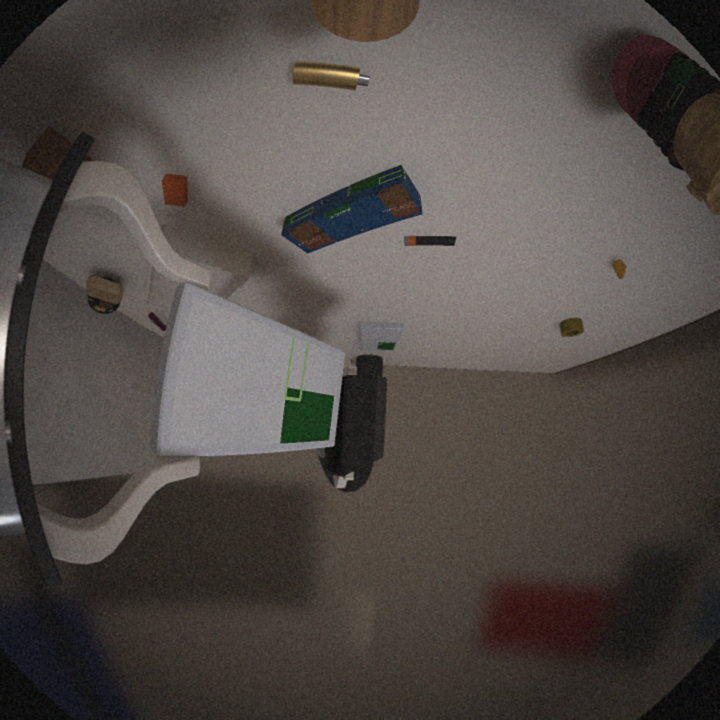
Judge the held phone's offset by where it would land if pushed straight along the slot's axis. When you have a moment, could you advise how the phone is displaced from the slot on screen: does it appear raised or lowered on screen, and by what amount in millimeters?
Raised, 21 mm
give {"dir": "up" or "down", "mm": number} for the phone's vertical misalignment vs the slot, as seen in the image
{"dir": "up", "mm": 21}
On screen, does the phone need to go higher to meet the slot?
No
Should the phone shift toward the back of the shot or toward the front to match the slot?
Toward the back
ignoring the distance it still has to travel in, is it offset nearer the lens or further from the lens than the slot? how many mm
nearer the lens, 6 mm
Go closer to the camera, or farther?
Farther.
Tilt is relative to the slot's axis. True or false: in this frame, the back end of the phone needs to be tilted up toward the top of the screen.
False
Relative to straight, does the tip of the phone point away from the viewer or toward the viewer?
away
